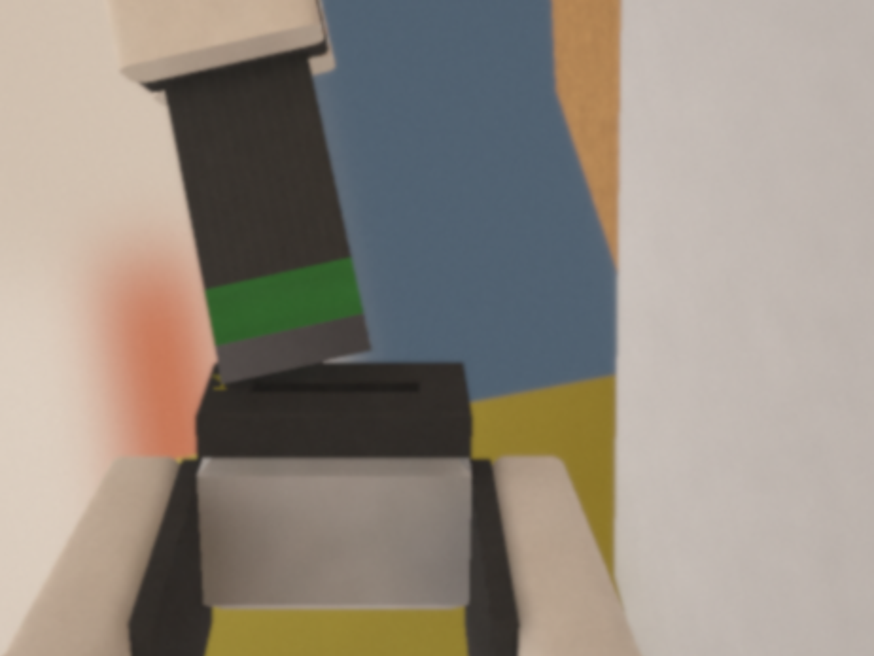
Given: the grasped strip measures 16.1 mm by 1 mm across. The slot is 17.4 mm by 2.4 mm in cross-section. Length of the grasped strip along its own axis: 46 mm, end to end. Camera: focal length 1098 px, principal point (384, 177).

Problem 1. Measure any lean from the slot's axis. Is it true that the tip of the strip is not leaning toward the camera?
No
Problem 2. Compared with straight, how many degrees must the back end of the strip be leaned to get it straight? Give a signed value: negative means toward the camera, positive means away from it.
-23°
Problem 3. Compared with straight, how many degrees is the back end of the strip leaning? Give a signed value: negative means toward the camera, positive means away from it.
+23°
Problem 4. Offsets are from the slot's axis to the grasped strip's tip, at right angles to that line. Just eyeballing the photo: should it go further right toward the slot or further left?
It should go further right.
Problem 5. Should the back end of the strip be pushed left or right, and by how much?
Right, 11°
